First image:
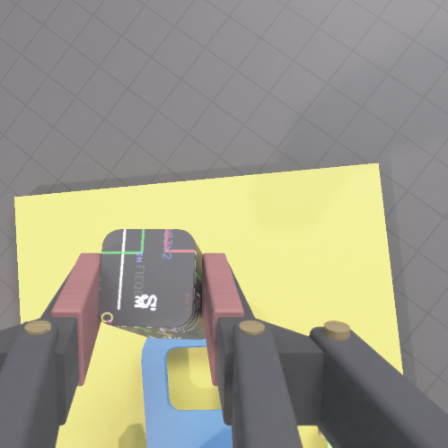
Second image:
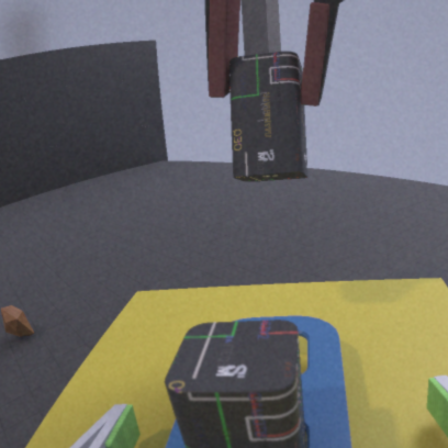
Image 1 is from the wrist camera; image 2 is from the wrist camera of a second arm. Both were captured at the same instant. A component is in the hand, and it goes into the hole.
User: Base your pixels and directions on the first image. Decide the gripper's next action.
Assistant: Swing the component's back end 15 degrees down in the image, pivoting on its leading end. Turn it 5 degrees counterclockwise, as seen from its back end. Move the component 1 mm right and 38 mm down in the image. Then slide it straight in.
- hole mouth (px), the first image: (197, 379)
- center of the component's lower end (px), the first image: (176, 299)
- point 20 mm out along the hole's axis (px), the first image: (190, 394)
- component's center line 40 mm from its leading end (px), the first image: (148, 278)
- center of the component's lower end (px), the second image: (272, 177)
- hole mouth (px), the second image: (268, 352)
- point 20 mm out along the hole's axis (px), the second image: (262, 295)
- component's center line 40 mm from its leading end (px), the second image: (267, 71)
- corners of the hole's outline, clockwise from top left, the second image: (236, 333), (307, 330), (307, 374), (223, 376)
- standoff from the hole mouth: 48 mm
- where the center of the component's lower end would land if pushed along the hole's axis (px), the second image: (281, 298)
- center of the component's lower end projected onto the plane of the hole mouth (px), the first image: (194, 283)
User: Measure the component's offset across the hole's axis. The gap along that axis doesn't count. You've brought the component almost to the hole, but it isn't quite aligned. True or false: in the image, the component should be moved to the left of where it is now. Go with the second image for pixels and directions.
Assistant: True
